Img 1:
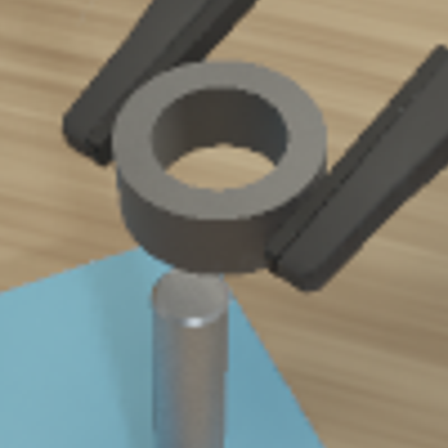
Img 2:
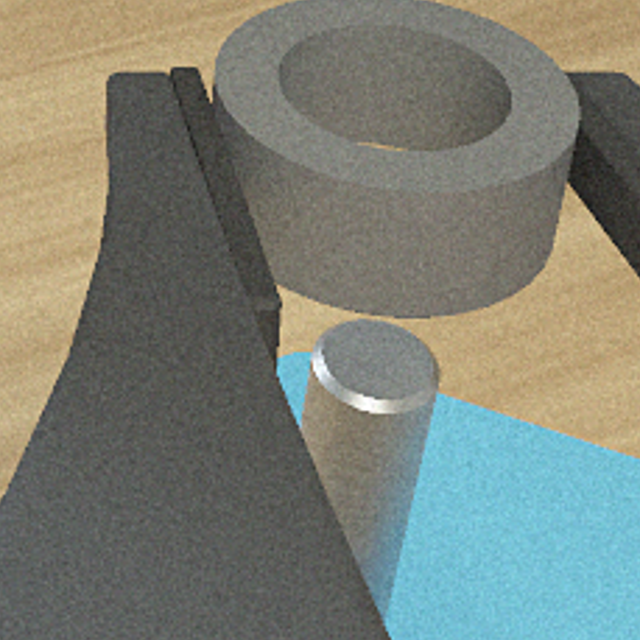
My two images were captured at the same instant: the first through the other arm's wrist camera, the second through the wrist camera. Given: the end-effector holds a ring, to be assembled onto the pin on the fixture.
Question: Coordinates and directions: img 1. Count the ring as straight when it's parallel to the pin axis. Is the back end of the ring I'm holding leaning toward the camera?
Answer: Yes.
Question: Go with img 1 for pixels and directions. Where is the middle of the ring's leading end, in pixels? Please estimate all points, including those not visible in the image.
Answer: (222, 196)
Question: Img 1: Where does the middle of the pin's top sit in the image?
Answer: (190, 292)
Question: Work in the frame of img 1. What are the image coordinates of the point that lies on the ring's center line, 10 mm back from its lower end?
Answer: (219, 142)
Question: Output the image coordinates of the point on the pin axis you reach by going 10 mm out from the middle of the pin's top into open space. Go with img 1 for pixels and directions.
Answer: (190, 242)
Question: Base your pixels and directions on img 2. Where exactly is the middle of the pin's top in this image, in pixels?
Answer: (377, 358)
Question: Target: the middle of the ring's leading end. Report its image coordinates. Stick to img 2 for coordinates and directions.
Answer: (375, 206)
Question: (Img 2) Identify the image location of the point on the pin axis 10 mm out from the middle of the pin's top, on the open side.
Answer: (394, 270)
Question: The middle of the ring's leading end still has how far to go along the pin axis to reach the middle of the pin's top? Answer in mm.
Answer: 18.8 mm
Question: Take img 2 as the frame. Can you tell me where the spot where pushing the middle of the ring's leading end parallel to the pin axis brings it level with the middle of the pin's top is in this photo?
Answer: (343, 380)
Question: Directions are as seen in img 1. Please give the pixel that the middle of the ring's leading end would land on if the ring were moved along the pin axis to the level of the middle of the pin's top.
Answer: (220, 294)
